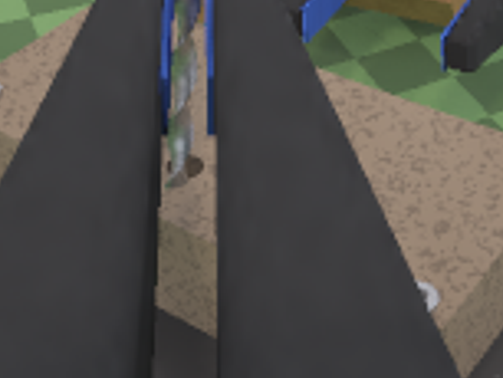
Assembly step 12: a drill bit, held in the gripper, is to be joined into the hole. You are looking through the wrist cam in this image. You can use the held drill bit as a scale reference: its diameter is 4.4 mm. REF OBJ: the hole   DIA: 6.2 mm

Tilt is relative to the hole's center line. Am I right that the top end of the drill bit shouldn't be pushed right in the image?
Yes
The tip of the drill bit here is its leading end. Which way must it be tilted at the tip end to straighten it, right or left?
right
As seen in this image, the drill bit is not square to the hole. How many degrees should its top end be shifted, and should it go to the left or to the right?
7 degrees, to the left
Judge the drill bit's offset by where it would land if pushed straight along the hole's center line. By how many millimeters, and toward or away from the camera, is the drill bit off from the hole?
12.1 mm toward the camera.
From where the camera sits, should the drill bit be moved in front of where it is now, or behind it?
behind
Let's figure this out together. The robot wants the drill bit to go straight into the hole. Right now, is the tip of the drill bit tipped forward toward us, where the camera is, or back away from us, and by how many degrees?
Forward toward us, 13 degrees.
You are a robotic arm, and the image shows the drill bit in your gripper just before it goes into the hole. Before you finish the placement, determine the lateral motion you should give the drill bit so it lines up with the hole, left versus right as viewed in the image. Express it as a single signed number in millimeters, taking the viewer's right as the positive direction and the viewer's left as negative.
+1.6 mm
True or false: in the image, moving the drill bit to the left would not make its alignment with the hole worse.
False
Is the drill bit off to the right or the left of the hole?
It's off to the left.
